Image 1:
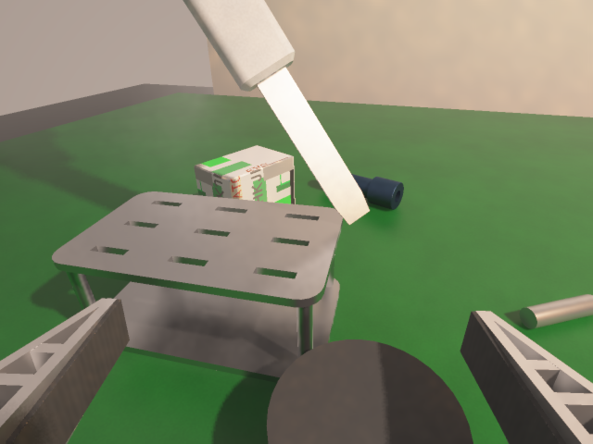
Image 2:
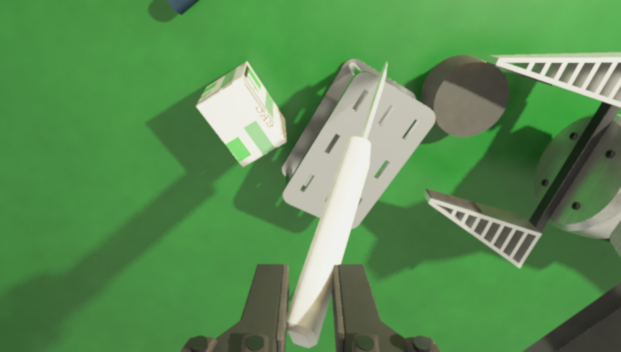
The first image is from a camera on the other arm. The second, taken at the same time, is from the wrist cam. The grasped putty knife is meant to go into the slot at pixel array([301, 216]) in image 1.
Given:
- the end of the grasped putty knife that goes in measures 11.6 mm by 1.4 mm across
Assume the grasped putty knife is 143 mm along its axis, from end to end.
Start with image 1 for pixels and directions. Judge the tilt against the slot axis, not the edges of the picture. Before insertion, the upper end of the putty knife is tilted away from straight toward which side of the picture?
Left
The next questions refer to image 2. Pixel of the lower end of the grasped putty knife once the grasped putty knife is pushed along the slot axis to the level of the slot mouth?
x=384, y=66
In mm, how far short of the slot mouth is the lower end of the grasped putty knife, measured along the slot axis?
2.8 mm
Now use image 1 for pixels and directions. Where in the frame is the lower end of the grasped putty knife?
x=359, y=217
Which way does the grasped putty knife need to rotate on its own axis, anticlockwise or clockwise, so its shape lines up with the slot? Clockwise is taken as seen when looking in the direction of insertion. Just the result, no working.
clockwise
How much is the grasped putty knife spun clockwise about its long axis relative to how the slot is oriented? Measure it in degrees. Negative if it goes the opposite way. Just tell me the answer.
-31.6
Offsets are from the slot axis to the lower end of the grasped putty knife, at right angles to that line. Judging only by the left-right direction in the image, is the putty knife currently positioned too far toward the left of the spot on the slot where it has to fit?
No
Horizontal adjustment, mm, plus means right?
-21.8 mm
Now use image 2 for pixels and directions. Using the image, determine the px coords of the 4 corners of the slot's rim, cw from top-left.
x=364, y=89, x=369, y=91, x=355, y=112, x=351, y=109
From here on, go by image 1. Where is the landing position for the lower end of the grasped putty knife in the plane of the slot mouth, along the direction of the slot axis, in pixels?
x=358, y=224
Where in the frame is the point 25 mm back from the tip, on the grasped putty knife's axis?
x=323, y=160
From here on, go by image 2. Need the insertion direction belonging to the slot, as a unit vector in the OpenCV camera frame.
[-0.08, -0.47, 0.88]
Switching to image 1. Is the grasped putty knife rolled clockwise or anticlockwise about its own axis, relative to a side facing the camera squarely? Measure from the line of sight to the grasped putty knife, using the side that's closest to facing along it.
anticlockwise
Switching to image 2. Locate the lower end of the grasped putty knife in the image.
x=386, y=68
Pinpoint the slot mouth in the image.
x=360, y=100
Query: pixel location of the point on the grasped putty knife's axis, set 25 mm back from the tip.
x=375, y=99
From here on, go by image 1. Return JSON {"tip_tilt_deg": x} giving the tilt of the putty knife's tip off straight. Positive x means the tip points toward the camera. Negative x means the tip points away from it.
{"tip_tilt_deg": 12.9}
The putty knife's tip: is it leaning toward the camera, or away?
toward
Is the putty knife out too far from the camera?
No
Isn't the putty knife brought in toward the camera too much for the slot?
Yes
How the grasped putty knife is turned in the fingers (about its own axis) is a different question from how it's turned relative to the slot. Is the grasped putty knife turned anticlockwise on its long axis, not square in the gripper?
yes
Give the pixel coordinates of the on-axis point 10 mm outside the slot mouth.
x=301, y=193
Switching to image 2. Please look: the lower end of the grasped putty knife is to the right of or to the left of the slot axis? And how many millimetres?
12.4 mm right
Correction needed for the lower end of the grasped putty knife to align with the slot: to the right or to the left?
left
